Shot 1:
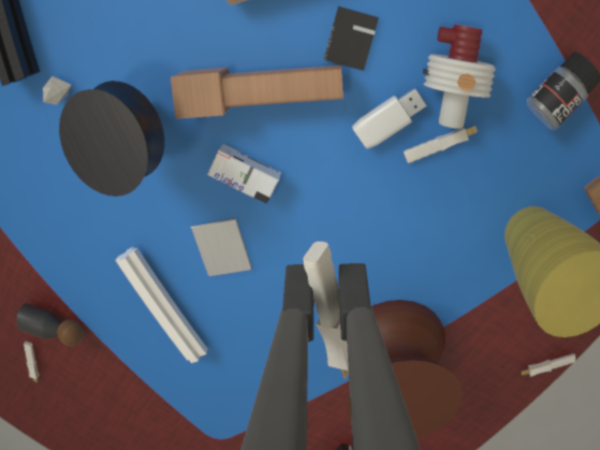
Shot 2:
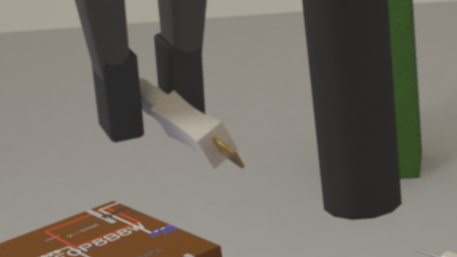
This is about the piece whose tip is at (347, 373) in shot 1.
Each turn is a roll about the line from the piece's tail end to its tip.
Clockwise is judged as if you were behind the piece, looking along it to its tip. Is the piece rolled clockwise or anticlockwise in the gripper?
clockwise
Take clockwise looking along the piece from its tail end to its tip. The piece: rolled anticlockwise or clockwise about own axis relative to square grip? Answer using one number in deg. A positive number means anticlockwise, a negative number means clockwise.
-26
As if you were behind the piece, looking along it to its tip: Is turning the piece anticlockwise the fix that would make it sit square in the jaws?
yes
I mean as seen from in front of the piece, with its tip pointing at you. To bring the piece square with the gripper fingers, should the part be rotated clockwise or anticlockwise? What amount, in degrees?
26° clockwise
